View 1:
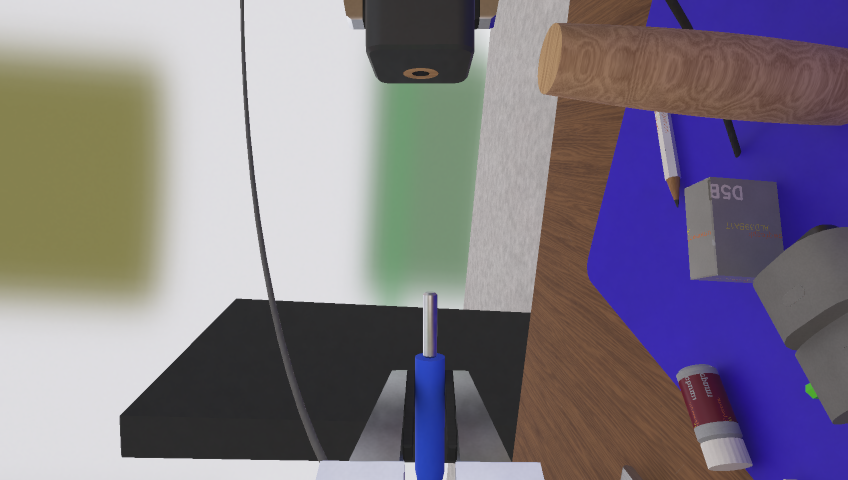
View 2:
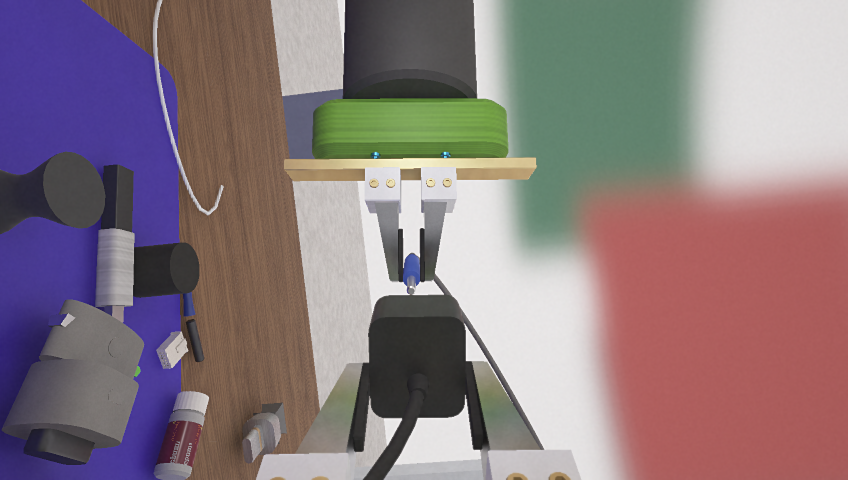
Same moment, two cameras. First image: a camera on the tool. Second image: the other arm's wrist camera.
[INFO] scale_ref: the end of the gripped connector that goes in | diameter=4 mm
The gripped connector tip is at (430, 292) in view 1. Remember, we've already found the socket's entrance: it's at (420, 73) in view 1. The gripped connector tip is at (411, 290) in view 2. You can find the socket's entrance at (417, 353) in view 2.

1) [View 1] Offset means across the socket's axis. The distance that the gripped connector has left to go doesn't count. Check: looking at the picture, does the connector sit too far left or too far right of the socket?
Too far right
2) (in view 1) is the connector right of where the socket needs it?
yes
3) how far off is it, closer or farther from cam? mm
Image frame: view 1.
closer, 1.0 mm
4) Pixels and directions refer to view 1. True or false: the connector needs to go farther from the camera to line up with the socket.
True
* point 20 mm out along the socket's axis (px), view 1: (420, 147)
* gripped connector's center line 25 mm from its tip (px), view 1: (429, 381)
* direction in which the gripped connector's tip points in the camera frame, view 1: [0.00, -1.00, -0.05]
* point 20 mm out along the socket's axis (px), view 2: (417, 328)
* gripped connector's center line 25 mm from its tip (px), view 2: (411, 275)
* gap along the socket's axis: 59.7 mm
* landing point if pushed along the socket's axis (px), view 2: (409, 350)
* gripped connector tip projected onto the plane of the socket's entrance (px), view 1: (430, 72)
